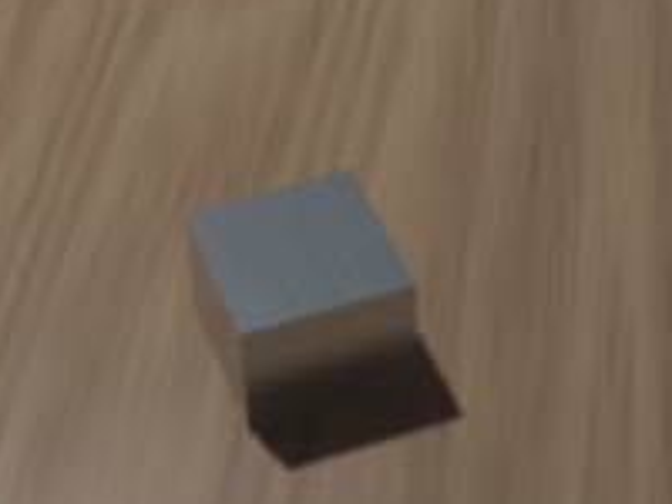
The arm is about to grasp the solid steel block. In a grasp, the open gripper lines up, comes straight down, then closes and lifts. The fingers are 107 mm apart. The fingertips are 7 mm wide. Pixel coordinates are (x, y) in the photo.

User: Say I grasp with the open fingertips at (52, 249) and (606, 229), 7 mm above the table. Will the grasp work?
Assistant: No
